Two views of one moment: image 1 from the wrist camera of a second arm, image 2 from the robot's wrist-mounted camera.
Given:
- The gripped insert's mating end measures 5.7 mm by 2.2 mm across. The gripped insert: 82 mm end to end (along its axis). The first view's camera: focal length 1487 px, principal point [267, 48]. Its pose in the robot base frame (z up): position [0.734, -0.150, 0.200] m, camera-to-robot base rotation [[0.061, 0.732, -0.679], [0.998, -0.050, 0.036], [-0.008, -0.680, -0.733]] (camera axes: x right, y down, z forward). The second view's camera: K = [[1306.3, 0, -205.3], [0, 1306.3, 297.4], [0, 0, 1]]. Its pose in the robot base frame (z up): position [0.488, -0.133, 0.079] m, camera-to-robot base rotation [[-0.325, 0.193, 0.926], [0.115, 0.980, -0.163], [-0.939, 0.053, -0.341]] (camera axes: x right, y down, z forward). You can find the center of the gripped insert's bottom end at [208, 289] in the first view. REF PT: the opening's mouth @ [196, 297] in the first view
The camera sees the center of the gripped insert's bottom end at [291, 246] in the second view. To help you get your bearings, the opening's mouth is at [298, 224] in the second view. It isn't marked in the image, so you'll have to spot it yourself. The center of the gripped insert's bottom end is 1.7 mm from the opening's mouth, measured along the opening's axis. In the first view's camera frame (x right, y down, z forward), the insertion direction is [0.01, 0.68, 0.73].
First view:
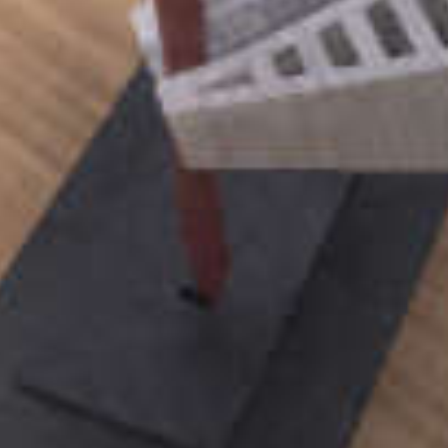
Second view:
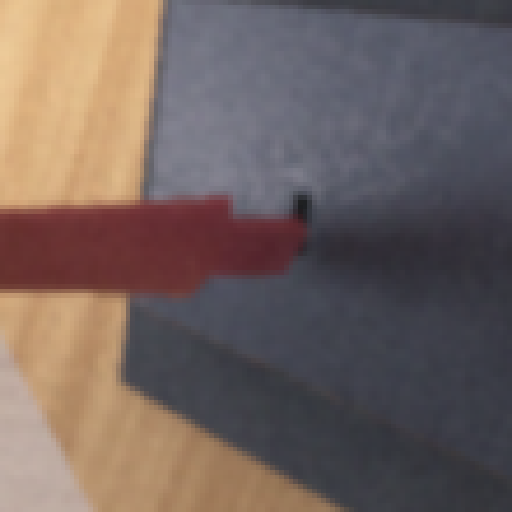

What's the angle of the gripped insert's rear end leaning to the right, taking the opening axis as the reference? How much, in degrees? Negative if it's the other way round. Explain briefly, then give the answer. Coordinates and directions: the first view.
Tip at [208, 289]
50 mm back along its center line: [187, 90]
If it were straight, that would be at [195, 93]
The difference has a component of 8.6 px to the left
At about 6.91 px/mm, that's 8.6 / 6.91 = 1.2 mm
Its rear end leans asin(1.2 / 50) = 1° that way, so its tip points to the right
Answer: -1

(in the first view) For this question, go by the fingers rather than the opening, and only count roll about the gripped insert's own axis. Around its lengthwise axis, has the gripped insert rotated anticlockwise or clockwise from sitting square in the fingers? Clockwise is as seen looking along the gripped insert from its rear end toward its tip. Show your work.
Across its tip, its midline runs from [203, 293] to [213, 285]
Square in the fingers, that would run from [202, 290] to [215, 287]
So it's rolled about 26° anticlockwise
Answer: anticlockwise

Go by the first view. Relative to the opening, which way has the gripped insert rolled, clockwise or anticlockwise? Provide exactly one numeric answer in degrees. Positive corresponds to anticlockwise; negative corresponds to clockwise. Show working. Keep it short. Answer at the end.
Across its tip, its midline runs from [203, 293] to [213, 285]
Matched to the opening, that would run from [206, 294] to [211, 284]
So it's rolled about 24° clockwise
Answer: -24

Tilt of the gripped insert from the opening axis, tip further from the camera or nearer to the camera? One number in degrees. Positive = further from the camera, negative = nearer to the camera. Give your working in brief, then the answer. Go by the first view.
If it were straight, the gripped insert would be seen about 34° from end-on
It's seen about 34° from end-on
Its rear end leans 34 - 34 = 0°
Answer: 0
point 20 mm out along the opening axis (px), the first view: [190, 226]
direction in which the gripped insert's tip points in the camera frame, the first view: [0.03, 0.69, 0.73]
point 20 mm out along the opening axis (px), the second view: [129, 231]
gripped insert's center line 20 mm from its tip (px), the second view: [120, 248]
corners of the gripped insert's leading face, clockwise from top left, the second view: [297, 216], [310, 229], [285, 275], [273, 261]
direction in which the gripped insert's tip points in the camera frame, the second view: [0.94, -0.03, 0.35]
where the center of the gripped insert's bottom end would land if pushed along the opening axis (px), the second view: [304, 245]
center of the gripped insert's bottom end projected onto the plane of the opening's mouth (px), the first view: [209, 294]

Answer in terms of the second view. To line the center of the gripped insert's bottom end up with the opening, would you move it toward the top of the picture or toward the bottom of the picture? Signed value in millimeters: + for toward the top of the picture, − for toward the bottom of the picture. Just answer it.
+2.1

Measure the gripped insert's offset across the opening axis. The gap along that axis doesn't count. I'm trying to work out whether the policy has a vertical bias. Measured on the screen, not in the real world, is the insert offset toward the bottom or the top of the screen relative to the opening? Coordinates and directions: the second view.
Bottom
